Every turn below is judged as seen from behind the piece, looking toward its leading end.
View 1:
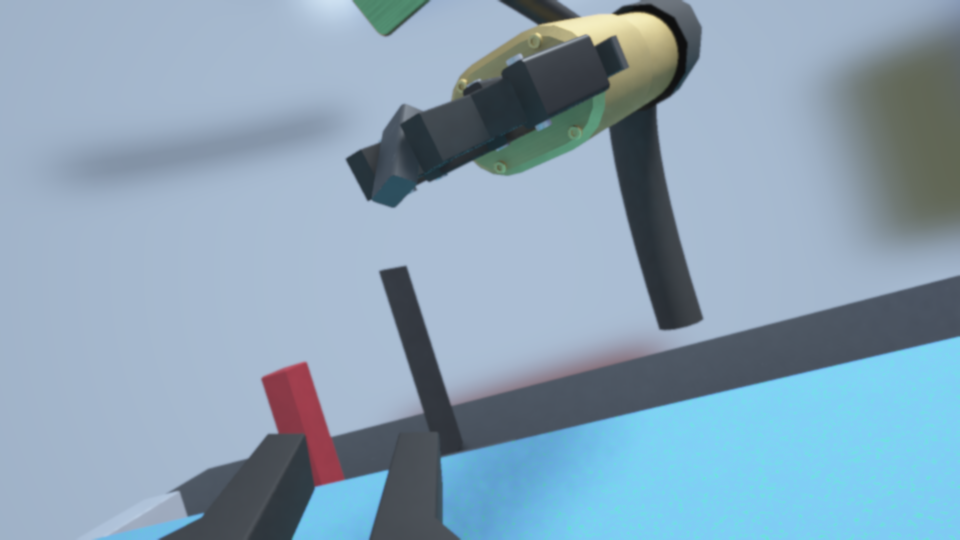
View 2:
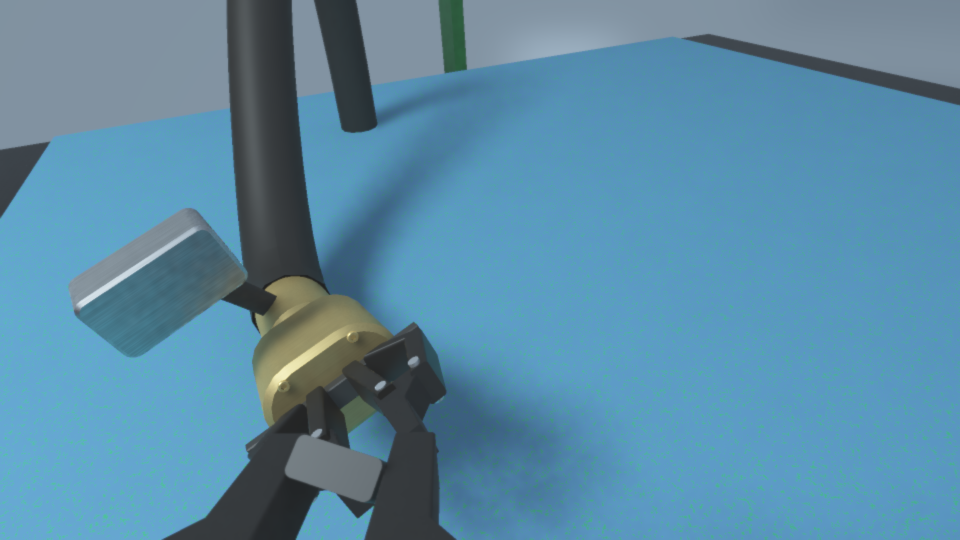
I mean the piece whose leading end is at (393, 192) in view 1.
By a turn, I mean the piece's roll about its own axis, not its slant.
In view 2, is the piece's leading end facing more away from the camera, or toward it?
Away
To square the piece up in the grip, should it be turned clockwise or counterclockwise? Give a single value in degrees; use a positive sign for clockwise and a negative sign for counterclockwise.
-17
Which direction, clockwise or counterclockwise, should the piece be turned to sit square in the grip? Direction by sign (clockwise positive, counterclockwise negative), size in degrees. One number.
-17
